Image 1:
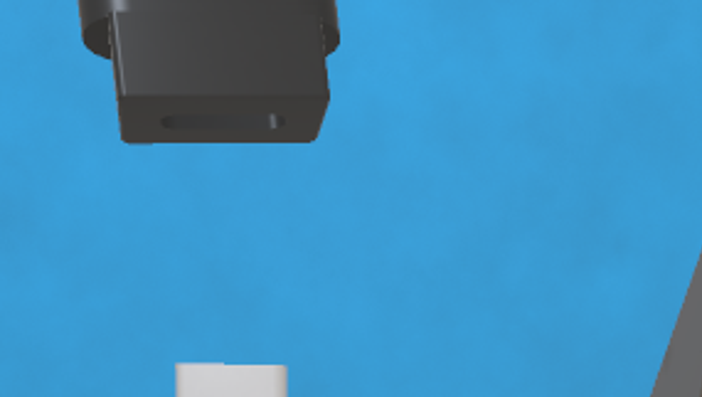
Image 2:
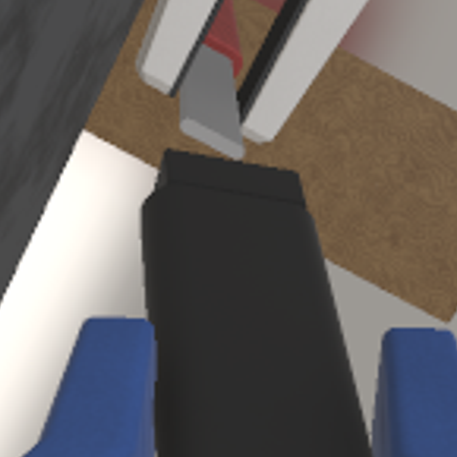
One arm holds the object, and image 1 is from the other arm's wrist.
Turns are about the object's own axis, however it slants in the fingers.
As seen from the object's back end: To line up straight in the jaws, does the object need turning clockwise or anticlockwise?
Anticlockwise
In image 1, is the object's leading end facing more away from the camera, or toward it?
Toward
